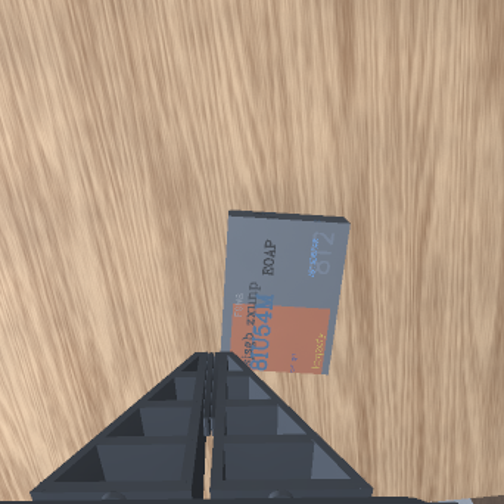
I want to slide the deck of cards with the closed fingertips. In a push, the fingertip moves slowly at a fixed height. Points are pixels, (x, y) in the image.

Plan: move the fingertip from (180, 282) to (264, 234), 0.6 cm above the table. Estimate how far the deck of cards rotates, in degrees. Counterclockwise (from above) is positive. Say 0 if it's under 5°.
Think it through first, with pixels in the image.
In the image, it goes mostly right.
The center of mass is at (280, 294).
The push's line passes above the center of mass.
Pushing right, above the center of mass, turns it clockwise.
Answer: -33
